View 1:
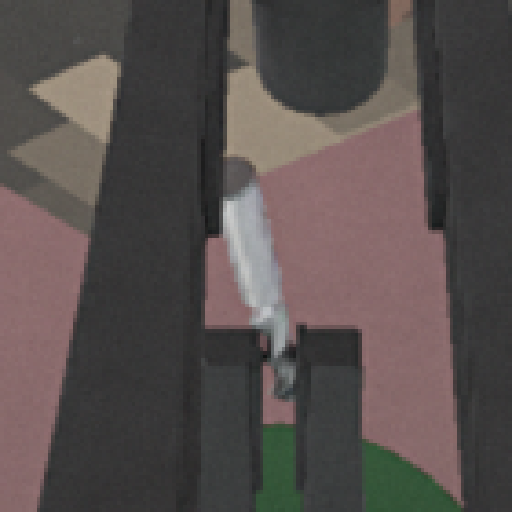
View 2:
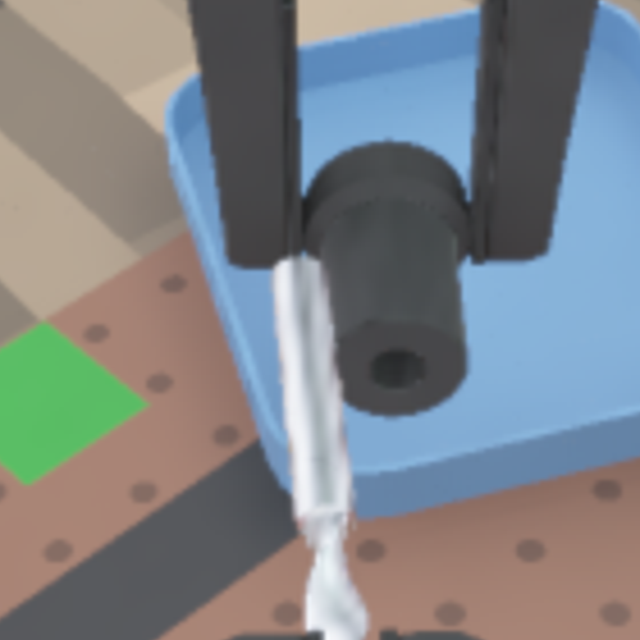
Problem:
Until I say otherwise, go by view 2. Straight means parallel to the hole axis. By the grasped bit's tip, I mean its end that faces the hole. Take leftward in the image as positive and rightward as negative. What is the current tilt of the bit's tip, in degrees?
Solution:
3°
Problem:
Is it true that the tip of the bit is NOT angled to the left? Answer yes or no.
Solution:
no
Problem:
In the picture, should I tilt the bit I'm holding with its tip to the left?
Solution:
No
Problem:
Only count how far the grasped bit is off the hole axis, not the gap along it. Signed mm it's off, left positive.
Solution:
8.3 mm
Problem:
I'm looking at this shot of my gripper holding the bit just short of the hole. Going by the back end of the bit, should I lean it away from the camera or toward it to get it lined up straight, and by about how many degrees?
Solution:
Toward the camera, 5°
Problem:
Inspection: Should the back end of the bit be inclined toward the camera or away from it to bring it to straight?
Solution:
The back end should be inclined 5° toward the camera.
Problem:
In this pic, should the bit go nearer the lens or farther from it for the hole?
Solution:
Farther
